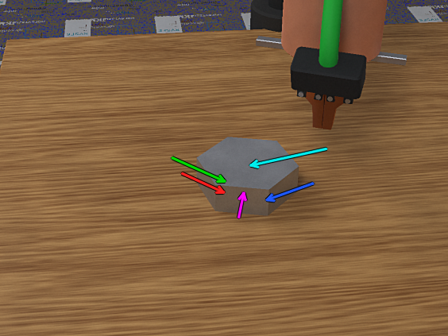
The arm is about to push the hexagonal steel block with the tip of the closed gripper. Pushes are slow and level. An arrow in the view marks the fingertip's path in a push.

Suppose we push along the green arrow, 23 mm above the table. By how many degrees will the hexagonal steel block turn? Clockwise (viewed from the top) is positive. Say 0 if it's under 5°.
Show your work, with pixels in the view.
The push goes from (172, 157) to (224, 181).
In the view, it goes mostly right.
The center of mass is at (247, 174). Projected to the push's height, it's at (247, 166).
The push's line passes below the center of mass.
Pushing right, below the center of mass, turns it counterclockwise.
Answer: -31
